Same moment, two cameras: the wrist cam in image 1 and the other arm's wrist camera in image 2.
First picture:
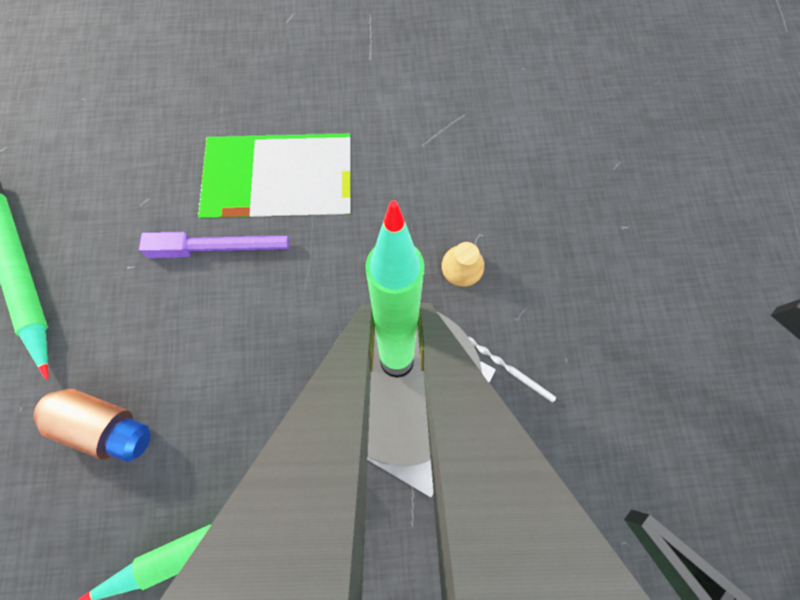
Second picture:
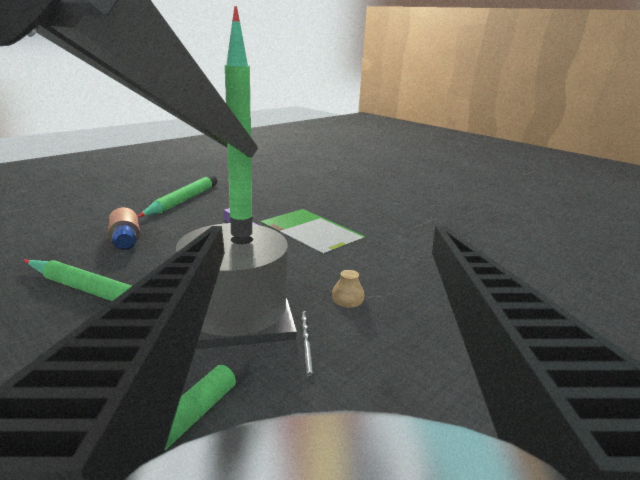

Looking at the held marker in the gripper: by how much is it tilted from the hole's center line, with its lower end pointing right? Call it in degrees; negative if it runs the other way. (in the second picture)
0
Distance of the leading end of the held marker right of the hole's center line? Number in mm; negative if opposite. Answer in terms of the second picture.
-0.1
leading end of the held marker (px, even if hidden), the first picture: (396, 359)
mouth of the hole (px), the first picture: (397, 361)
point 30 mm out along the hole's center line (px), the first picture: (397, 343)
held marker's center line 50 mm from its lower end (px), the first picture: (396, 324)
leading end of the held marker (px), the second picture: (241, 234)
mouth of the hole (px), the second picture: (241, 239)
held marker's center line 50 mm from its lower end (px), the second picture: (239, 154)
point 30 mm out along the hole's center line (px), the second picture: (240, 193)
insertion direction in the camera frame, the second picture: [-0.05, 0.91, 0.42]
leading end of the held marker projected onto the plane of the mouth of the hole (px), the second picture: (241, 239)
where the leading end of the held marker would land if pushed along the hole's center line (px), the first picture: (396, 361)
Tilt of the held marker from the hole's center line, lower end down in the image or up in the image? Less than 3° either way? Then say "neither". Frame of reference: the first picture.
neither
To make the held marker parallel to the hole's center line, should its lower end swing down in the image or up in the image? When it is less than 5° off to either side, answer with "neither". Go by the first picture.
neither
